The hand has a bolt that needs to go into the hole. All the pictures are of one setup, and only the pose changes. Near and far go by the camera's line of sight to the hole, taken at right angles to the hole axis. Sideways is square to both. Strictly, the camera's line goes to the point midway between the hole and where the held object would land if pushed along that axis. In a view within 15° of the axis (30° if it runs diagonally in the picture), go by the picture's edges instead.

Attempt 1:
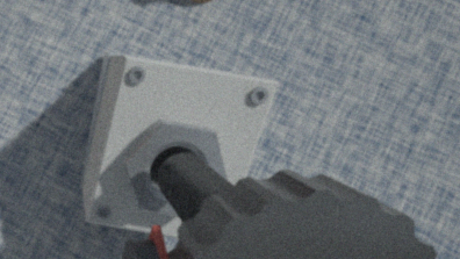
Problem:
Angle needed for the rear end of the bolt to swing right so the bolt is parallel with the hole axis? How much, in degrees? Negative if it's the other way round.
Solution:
0
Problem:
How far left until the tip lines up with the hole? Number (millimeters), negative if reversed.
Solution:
0
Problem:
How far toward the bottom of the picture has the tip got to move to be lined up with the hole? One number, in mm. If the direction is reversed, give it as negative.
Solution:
+1
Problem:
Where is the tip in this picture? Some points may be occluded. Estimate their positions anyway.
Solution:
[181, 176]
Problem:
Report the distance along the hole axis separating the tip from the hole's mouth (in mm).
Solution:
9

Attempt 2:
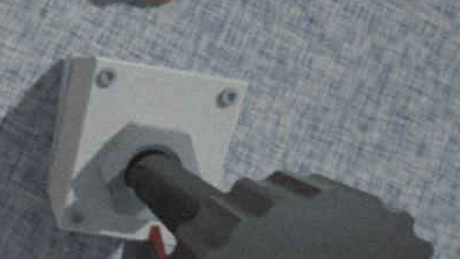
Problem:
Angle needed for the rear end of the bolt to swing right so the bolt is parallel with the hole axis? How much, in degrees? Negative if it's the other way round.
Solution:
0
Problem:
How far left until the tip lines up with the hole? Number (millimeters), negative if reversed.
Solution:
0
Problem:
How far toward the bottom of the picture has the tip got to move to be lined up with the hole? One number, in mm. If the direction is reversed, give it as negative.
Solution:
0
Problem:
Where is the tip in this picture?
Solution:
[153, 177]
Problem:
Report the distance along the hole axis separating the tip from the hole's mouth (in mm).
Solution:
3

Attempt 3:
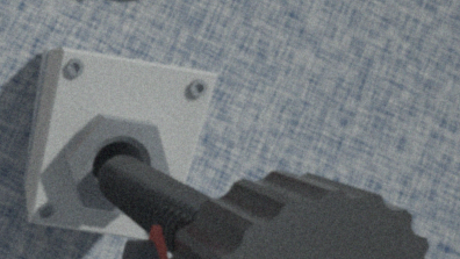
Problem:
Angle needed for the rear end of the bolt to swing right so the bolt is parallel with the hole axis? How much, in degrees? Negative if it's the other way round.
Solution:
-7
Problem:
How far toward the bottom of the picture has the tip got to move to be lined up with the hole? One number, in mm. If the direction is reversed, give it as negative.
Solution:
-3
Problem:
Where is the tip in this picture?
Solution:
[120, 178]
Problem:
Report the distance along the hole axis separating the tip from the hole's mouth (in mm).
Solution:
3

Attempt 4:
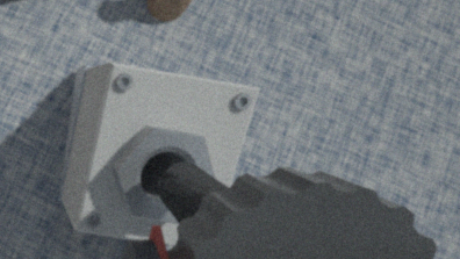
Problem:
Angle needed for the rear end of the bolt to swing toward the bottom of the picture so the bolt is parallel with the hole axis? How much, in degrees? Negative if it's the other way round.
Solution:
-3
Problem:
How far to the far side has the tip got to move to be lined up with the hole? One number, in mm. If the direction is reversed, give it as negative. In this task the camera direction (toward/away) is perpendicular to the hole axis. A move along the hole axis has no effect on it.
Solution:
-3
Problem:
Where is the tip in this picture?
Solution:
[181, 185]
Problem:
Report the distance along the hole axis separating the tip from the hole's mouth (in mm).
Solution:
8

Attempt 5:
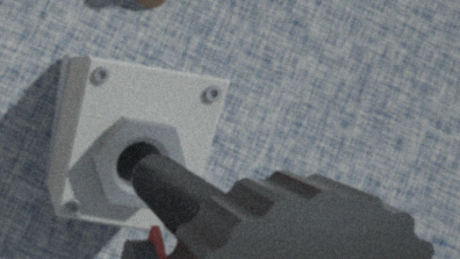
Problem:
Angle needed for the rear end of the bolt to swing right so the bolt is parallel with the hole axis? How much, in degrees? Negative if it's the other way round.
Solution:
0
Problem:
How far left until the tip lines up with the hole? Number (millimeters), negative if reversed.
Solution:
0
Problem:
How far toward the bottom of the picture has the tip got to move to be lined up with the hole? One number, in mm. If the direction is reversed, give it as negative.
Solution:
0
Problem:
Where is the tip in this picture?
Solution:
[154, 177]
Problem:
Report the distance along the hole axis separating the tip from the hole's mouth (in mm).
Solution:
20

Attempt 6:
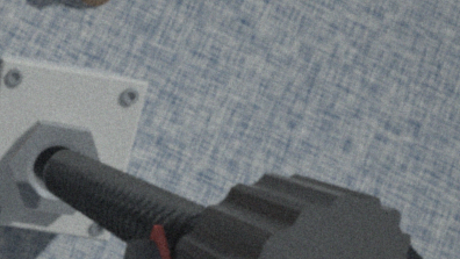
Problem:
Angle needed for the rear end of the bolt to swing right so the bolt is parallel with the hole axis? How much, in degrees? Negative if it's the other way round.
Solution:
-20
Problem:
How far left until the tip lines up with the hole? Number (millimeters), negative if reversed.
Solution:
+1
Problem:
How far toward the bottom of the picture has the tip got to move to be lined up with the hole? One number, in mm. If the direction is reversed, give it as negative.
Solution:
+3
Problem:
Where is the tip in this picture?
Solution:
[64, 173]
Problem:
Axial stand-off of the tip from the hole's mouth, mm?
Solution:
Hard to tell from nearly end-on: probably 12 to 31 mm. A side view would help.

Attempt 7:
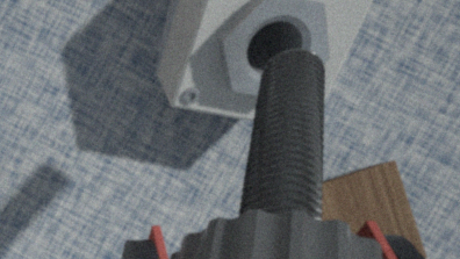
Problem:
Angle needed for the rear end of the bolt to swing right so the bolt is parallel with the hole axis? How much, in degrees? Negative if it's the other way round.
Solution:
+13
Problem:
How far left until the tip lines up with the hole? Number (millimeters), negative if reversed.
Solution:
-4
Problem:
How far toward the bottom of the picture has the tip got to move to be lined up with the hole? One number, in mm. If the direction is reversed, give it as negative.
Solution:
-1
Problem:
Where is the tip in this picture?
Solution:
[292, 73]
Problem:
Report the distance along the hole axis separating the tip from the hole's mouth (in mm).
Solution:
32

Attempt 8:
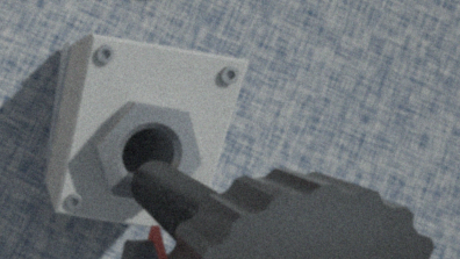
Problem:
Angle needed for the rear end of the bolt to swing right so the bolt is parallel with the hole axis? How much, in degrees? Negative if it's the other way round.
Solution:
0
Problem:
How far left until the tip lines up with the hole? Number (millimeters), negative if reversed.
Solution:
+2
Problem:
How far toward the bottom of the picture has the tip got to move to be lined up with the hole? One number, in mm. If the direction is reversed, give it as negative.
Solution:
-9
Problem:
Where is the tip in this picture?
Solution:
[153, 183]
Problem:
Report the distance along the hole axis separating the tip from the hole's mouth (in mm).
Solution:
1
